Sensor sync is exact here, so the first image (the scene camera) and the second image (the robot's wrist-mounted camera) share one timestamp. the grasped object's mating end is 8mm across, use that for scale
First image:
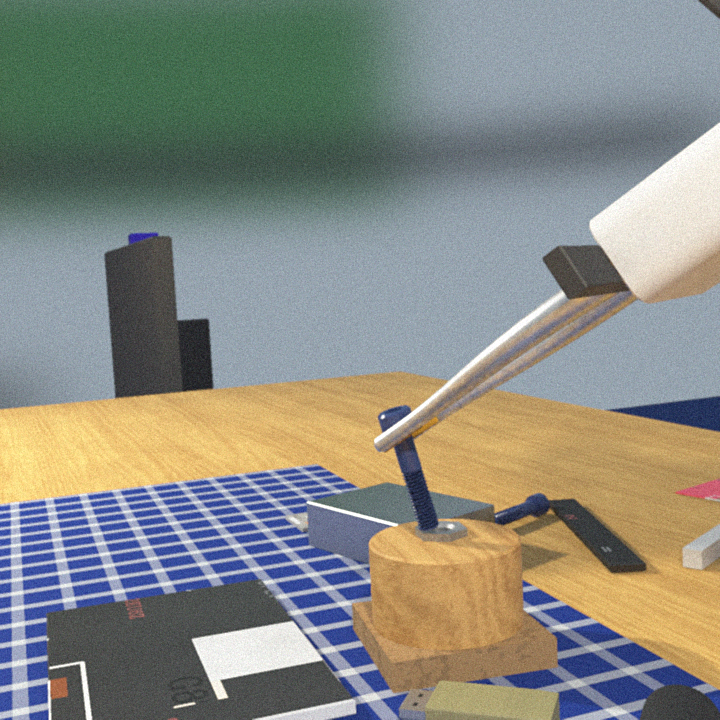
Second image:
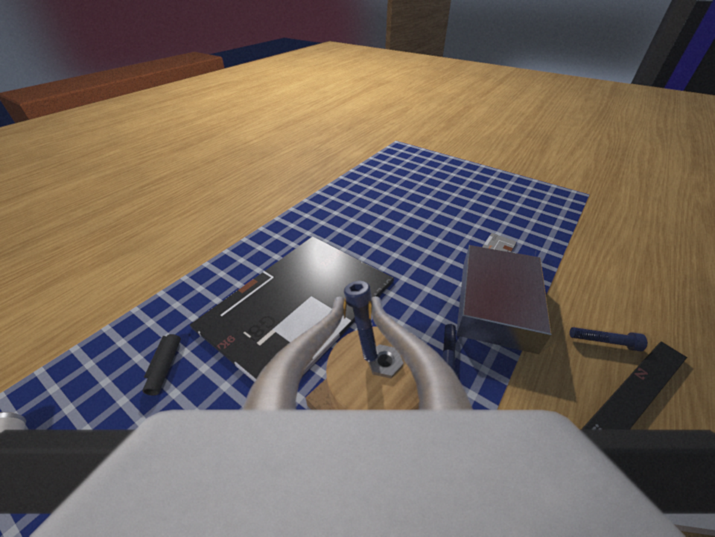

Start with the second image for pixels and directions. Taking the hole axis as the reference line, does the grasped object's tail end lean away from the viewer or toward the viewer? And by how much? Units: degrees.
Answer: 10 deg away

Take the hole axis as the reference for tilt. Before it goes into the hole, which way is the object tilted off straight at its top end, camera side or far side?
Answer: Far side
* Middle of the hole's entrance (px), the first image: x=441, y=527
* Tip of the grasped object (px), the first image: x=429, y=527
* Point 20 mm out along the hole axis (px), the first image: x=438, y=474
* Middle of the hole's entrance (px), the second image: x=385, y=359
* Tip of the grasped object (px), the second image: x=370, y=356
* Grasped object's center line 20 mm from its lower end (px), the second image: x=365, y=328
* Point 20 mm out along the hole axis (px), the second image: x=387, y=337
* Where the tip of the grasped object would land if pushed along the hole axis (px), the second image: x=370, y=358
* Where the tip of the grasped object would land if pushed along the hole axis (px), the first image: x=429, y=532

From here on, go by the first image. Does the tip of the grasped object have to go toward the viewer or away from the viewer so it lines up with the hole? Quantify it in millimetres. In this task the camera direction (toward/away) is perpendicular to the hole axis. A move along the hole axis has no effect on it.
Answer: 6.4 mm away

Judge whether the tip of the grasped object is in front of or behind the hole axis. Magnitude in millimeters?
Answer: 6.4 mm in front

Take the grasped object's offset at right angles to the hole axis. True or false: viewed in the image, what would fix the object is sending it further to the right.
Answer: True

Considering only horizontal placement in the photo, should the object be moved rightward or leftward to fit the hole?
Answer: It should be moved rightward.
